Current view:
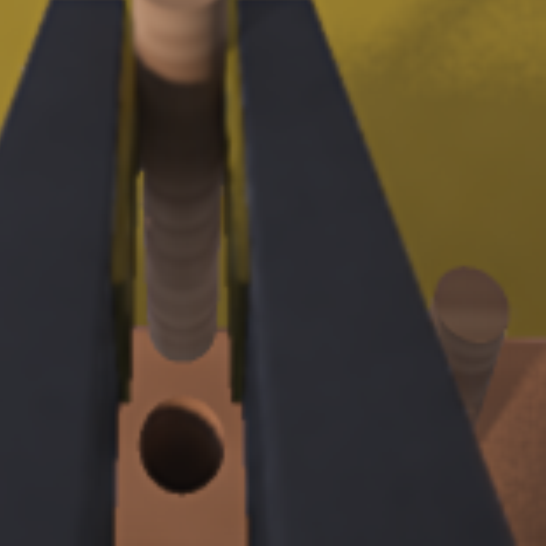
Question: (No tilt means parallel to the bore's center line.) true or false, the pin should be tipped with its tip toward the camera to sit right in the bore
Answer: true

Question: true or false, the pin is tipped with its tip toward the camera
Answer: false

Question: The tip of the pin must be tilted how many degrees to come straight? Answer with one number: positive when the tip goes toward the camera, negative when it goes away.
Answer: +3°

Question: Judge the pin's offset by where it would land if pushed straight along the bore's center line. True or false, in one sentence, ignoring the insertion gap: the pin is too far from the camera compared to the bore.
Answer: True, it is too far from the camera.
